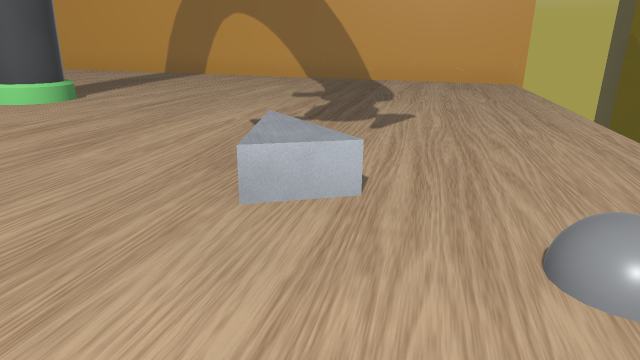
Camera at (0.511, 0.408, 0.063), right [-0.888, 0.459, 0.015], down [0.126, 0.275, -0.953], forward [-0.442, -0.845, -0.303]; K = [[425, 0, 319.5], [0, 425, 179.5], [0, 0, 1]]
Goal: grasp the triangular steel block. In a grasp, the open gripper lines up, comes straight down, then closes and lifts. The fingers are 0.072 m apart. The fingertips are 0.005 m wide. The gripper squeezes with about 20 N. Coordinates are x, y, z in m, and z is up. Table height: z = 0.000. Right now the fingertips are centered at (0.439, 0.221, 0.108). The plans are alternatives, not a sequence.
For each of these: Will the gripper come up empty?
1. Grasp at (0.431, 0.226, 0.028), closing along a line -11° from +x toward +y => Yes.
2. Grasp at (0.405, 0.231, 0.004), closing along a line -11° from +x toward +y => Yes.
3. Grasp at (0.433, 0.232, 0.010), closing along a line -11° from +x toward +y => No.
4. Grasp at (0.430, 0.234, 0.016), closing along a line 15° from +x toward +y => No.
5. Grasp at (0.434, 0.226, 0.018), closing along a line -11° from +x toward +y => No.
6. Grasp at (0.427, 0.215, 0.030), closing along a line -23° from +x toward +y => Yes.
